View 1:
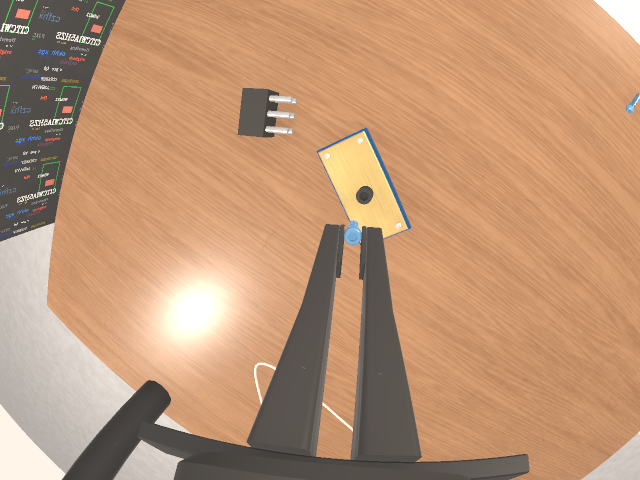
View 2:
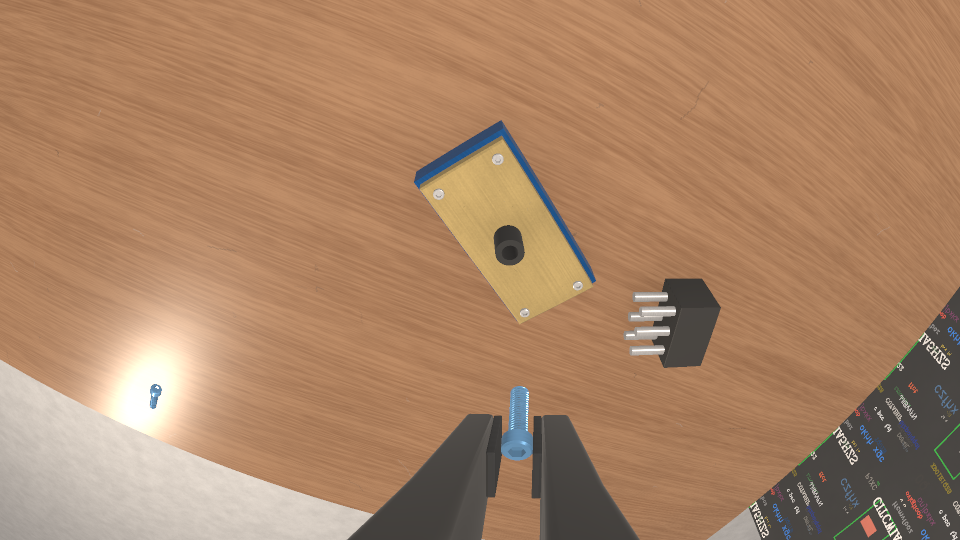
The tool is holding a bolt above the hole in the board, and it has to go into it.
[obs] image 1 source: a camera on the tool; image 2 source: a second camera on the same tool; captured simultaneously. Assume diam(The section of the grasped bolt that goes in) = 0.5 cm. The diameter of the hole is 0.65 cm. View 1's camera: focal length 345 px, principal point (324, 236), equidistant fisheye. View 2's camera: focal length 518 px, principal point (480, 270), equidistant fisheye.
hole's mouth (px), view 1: (363, 196)
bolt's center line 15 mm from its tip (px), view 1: (352, 233)
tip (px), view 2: (519, 392)
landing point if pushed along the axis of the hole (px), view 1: (367, 198)
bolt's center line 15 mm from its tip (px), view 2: (517, 435)
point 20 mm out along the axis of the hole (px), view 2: (514, 281)
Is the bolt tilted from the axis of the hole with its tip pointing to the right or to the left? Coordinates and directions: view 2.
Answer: right
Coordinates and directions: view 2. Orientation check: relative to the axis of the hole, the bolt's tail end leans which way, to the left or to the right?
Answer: left
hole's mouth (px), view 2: (510, 253)
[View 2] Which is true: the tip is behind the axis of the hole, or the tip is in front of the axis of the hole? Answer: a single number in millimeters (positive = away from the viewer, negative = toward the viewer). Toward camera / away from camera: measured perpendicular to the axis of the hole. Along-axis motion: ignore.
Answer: -1.8
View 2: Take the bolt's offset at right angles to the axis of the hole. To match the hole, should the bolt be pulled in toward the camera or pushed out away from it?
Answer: Pushed out
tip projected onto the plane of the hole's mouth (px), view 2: (502, 249)
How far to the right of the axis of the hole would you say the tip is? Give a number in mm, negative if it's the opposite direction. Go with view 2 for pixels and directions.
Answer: -2.7
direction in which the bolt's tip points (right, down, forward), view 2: [0.09, -0.53, 0.84]
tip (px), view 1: (353, 225)
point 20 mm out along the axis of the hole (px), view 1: (360, 201)
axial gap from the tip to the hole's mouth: 75.7 mm
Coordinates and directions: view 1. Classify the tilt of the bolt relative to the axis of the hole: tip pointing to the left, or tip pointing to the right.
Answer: left
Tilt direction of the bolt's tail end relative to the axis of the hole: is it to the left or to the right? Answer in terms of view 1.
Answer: right
